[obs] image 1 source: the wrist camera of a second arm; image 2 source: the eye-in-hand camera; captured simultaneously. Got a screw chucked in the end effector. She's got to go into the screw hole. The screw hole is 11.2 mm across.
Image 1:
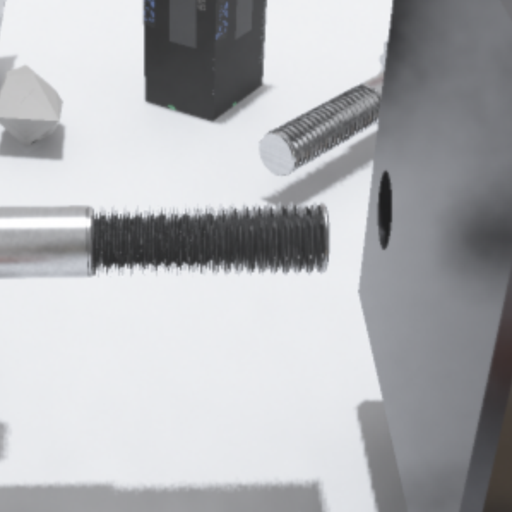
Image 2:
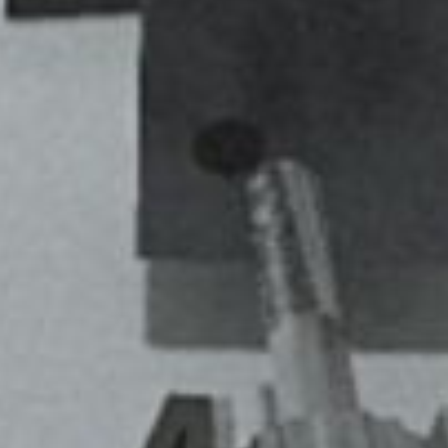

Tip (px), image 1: (324, 238)
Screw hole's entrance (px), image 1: (384, 210)
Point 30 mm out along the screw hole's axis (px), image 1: (172, 211)
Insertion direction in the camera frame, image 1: [1.00, -0.01, 0.01]
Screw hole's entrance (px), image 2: (228, 148)
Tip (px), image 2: (282, 186)
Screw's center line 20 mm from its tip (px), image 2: (297, 277)
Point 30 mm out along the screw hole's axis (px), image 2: (238, 280)
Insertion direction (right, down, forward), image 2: [0.01, -0.67, 0.75]
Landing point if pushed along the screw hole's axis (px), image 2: (277, 149)
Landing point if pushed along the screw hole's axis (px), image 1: (393, 238)

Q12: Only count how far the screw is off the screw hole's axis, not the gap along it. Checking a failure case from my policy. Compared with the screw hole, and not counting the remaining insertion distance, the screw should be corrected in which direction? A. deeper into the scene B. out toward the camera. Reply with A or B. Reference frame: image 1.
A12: A

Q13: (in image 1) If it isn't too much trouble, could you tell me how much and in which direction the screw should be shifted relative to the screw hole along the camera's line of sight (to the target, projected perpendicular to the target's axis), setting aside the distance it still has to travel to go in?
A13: 6.5 mm away from the camera

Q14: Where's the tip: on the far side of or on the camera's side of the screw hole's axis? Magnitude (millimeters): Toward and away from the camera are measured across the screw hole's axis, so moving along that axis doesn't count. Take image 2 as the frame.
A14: 1.1 mm to the far side

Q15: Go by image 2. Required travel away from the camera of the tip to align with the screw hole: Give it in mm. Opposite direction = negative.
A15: -1.1
